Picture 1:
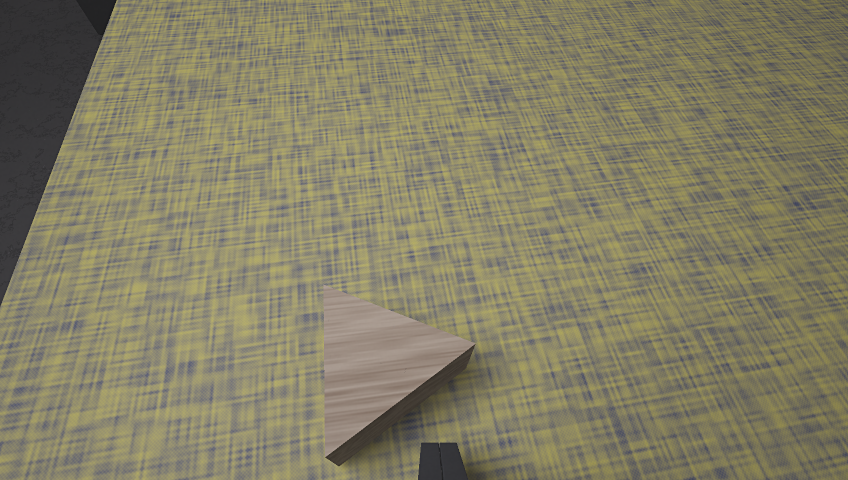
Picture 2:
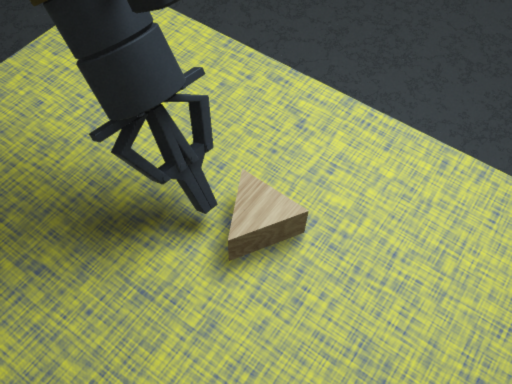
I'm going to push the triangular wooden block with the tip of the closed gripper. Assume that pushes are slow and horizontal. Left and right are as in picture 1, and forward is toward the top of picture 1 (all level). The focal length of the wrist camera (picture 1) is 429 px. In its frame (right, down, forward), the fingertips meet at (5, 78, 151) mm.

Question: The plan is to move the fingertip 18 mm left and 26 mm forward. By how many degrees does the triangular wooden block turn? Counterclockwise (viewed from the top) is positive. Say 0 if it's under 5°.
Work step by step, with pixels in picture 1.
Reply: The push goes from (438, 462) to (391, 386).
In picture 1, it goes mostly up.
The center of mass is at (378, 368).
The push's line passes through the center of mass.
Pushing up, through the center of mass, slides it with almost no turn.
Answer: 0

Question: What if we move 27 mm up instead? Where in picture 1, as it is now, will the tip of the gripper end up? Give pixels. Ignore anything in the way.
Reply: (443, 454)

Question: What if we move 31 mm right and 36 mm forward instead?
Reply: (514, 360)

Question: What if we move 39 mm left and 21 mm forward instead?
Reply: (333, 400)
